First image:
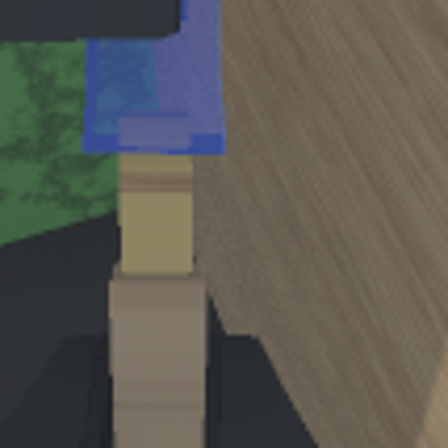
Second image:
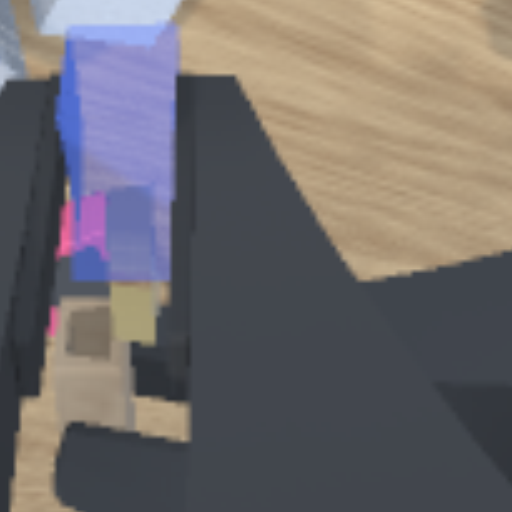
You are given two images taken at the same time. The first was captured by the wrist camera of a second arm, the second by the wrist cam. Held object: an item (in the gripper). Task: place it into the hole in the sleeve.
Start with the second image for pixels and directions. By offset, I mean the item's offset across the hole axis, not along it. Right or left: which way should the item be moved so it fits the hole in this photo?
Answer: left
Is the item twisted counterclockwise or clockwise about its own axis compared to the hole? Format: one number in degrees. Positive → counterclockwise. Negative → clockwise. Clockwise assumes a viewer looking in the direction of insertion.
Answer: 0
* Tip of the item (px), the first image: (158, 268)
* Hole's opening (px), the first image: (159, 269)
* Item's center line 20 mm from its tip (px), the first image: (155, 73)
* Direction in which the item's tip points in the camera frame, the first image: [-0.01, 0.95, 0.30]
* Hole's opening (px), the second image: (89, 332)
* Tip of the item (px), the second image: (136, 319)
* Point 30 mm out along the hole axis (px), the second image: (69, 117)
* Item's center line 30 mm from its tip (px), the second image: (121, 99)
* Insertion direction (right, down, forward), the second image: [0.03, 0.80, 0.60]
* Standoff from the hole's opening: 1.6 mm
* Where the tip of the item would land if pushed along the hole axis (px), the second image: (136, 329)
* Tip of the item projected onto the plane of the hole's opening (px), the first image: (158, 283)
